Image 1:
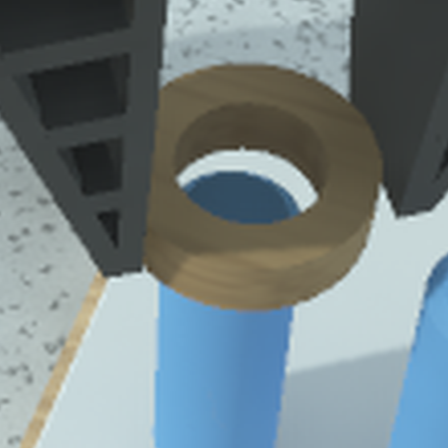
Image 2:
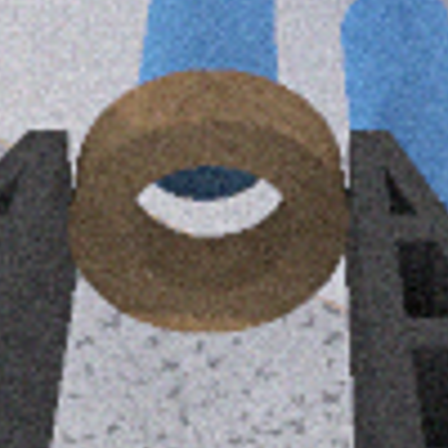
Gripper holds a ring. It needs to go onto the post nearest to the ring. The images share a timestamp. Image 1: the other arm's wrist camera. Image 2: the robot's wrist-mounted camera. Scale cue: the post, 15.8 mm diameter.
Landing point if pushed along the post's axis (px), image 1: (242, 220)
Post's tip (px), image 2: (203, 154)
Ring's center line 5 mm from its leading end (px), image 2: (209, 210)
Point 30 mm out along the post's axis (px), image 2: (187, 396)
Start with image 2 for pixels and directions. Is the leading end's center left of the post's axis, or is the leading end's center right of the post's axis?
Right
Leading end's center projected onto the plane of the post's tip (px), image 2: (210, 161)
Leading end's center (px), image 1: (243, 208)
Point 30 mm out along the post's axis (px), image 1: (250, 23)
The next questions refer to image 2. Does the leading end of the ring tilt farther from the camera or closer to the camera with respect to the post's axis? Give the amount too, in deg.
Closer, 0.7 degrees
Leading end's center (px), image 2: (209, 175)
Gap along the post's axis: 2.1 mm
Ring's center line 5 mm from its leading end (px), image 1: (248, 179)
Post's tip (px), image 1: (233, 215)
